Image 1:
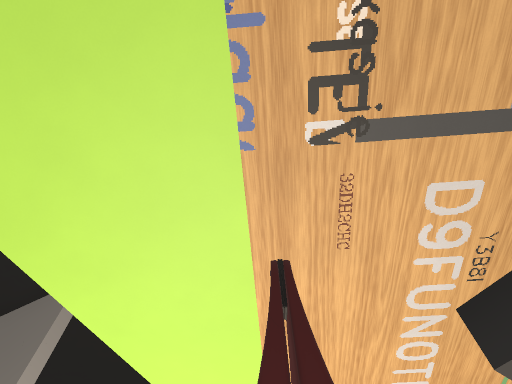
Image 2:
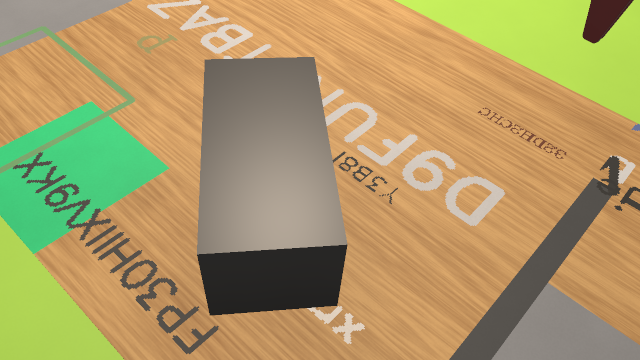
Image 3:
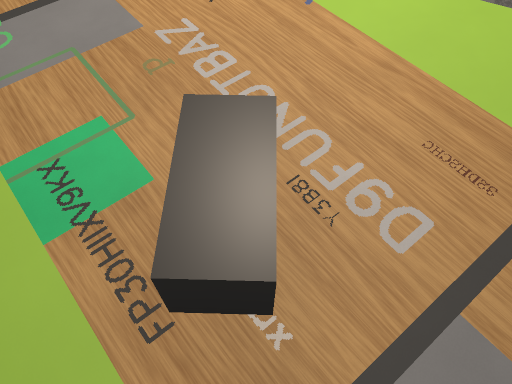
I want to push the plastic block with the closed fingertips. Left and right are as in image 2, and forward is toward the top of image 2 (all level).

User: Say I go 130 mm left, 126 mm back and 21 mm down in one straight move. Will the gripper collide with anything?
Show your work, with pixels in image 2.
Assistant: Path of the gripper's tip: [591, 38] to [333, 269]
Height above the table: 42 mm to 20 mm
After 169 mm, a finger hits the plastic block at [340, 209].
Answer: Yes
